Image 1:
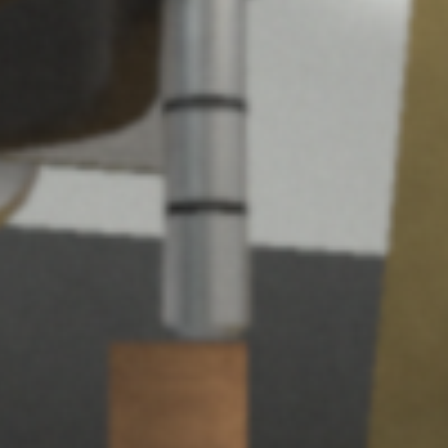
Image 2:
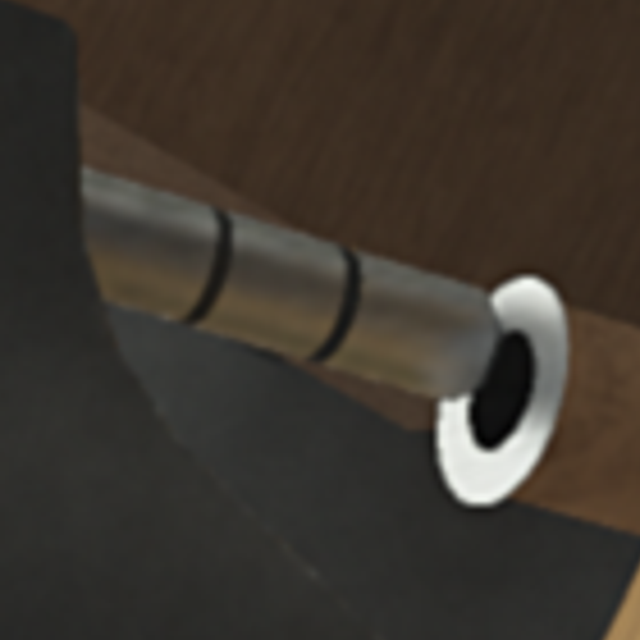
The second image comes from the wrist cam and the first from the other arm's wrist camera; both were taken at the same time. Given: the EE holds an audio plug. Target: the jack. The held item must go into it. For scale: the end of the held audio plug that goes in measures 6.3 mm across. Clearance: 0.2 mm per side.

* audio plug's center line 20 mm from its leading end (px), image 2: [145, 250]
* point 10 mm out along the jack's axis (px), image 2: [334, 341]
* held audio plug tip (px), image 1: [206, 338]
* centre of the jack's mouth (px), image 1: [177, 342]
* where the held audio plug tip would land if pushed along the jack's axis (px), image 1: [206, 343]

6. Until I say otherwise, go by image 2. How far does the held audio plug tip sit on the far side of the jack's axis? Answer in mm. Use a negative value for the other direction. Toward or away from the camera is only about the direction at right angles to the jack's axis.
2.9

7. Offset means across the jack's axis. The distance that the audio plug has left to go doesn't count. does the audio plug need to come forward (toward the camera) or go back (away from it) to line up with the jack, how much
forward, 2.9 mm
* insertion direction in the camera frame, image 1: [0.01, 1.00, 0.06]
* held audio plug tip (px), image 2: [479, 350]
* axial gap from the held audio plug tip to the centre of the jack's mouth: 0.4 mm
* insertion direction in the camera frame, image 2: [0.93, 0.28, 0.22]
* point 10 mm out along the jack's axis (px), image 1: [176, 213]
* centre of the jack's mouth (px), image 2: [501, 390]
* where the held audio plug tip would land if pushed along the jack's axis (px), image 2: [485, 351]

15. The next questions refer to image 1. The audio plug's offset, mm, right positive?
2.2 mm

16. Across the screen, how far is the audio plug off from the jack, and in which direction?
2.2 mm to the right
